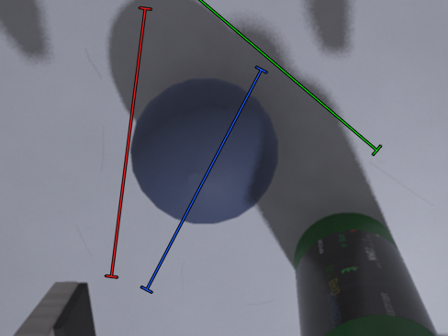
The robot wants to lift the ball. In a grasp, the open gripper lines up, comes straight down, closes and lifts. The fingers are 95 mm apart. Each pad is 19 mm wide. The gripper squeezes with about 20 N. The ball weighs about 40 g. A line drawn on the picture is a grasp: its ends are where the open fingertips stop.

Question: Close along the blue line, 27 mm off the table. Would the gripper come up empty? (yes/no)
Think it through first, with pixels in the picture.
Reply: Open fingertips: (146, 289) and (261, 69)
Way in: clear.
The fingers overlap it by 23 mm from their tips.
Width at the pads: 50 mm
Once gripped, the pads press on it about 10° from head-on.
Weight: about 40 g
Center of mass: (205, 150), 4 mm horizontally from the middle of where it's gripped
The pads can hold that.
Answer: no
